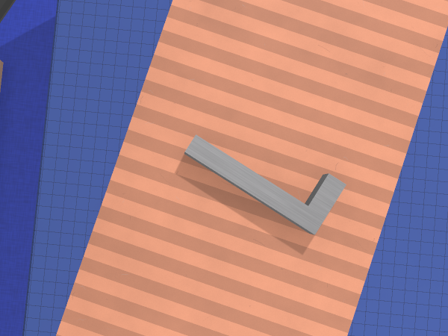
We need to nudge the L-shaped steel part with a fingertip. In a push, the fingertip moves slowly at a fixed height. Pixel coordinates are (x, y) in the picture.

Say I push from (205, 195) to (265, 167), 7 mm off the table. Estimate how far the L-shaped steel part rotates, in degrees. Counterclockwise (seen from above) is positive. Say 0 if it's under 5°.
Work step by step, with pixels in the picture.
In the picture, it goes mostly right.
The center of mass is at (267, 186).
The push's line passes above the center of mass.
Pushing right, above the center of mass, turns it clockwise.
Answer: -26
